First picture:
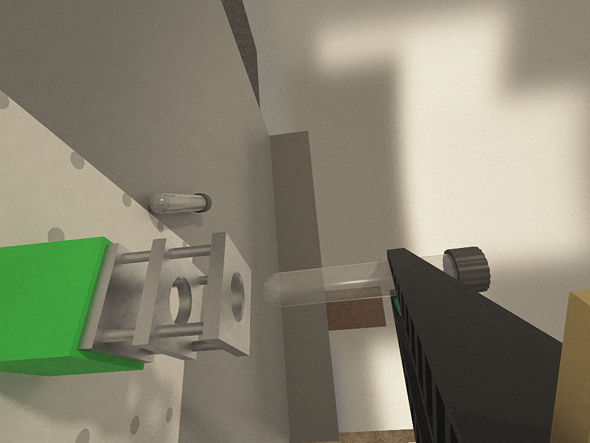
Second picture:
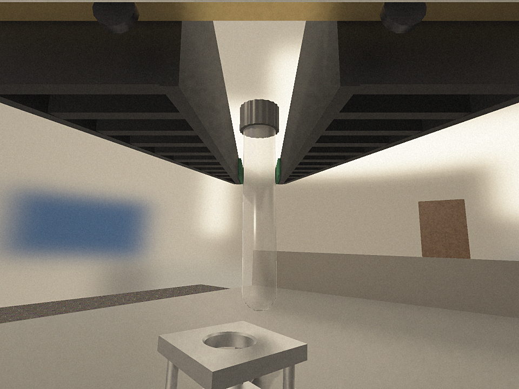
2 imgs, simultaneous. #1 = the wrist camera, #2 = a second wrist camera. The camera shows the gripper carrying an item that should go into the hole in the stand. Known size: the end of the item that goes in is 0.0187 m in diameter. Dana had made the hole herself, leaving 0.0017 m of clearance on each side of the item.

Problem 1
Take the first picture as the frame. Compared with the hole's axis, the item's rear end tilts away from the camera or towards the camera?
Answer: Towards

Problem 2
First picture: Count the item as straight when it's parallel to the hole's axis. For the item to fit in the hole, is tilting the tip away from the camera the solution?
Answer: No

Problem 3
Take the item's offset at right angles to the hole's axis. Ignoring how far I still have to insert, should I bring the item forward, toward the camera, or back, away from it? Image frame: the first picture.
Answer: I should bring it forward.

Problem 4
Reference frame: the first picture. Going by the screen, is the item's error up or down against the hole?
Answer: The error is up on the screen.

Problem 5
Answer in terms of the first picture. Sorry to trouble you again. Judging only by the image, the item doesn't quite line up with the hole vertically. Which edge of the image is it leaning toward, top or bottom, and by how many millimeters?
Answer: Top, 1.2 mm

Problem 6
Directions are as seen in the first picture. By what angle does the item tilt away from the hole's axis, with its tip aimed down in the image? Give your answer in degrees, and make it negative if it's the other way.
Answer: 1

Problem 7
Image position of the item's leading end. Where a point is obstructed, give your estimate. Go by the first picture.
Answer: [264, 291]

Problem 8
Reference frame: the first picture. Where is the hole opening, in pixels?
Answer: [238, 296]

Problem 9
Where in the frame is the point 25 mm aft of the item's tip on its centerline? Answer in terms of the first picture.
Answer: [308, 286]

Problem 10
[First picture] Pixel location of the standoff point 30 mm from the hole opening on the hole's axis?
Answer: [300, 290]

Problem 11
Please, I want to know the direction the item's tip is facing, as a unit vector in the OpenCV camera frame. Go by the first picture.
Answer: [-0.98, 0.13, 0.12]

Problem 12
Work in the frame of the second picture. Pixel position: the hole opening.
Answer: [230, 339]

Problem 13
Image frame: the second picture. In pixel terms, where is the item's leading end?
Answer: [259, 310]

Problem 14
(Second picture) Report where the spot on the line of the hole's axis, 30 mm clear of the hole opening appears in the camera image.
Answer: [233, 269]

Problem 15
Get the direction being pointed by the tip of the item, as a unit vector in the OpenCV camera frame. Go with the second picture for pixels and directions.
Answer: [0.00, 0.99, -0.16]

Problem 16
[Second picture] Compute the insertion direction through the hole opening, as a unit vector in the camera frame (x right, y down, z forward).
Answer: [-0.04, 0.98, -0.19]

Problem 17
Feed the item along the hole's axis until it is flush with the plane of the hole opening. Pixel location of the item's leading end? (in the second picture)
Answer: [258, 325]

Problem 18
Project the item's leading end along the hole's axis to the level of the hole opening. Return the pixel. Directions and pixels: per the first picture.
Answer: [251, 292]

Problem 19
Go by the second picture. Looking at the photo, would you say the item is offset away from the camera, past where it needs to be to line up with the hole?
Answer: Yes

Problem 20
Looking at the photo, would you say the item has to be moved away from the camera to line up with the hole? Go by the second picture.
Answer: No
